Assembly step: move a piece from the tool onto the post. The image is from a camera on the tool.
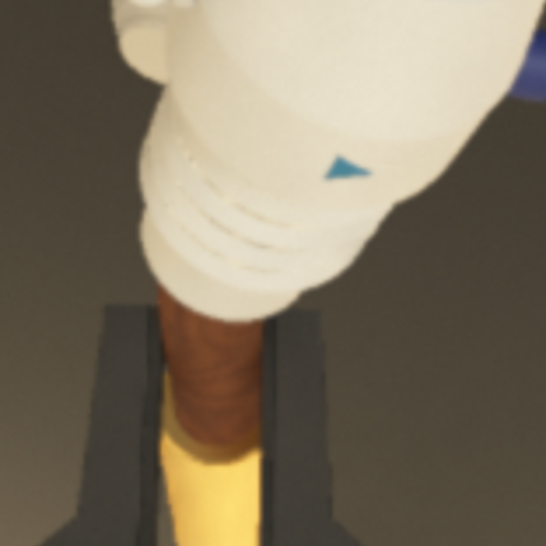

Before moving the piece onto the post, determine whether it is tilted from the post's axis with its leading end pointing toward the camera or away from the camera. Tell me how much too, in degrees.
Away, 2°
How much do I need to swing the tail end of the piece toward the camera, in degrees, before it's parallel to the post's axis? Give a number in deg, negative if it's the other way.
-2
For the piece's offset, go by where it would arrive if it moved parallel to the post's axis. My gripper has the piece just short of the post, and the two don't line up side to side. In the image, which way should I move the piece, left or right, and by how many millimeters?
Left, 2.8 mm
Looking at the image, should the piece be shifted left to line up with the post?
Yes
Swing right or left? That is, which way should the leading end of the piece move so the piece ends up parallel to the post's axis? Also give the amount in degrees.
Right, 14°
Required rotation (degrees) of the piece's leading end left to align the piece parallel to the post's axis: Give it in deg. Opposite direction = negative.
-14
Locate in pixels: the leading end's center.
(229, 240)
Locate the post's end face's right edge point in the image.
(263, 286)
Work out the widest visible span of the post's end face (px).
106 px
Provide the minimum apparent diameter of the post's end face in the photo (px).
94 px
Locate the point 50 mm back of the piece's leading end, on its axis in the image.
(351, 14)
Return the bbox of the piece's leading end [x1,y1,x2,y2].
[141, 162, 313, 321]
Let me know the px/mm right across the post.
7.7
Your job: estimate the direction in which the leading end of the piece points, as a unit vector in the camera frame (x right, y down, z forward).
[-0.33, 0.37, 0.87]
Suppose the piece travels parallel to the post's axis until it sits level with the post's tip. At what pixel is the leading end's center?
(231, 286)
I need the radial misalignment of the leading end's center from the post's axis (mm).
2.8 mm
